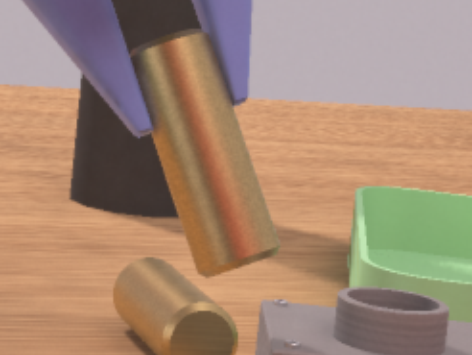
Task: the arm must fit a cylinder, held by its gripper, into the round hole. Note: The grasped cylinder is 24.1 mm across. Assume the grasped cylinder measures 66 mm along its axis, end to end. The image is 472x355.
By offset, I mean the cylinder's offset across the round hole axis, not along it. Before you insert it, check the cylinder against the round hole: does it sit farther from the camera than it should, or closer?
Closer
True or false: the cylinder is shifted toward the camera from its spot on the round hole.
True
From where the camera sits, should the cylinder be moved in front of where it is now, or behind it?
behind
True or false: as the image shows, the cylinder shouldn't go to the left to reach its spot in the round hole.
True
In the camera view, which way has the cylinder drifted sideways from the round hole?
To the left
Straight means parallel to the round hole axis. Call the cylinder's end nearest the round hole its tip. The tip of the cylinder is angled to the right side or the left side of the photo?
It is angled to the right side.
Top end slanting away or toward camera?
away
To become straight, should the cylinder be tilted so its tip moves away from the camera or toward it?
It should be tilted so its tip moves away from the camera.
